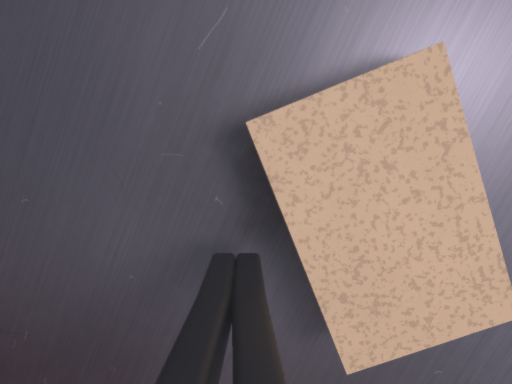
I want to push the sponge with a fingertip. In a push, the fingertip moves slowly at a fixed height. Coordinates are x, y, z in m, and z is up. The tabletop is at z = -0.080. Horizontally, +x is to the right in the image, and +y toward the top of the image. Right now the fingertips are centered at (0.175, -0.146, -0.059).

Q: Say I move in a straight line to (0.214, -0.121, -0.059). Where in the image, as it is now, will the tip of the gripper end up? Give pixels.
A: (343, 202)

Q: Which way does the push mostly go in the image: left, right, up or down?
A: right

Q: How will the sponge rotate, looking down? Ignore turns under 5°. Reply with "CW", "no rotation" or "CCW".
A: CW
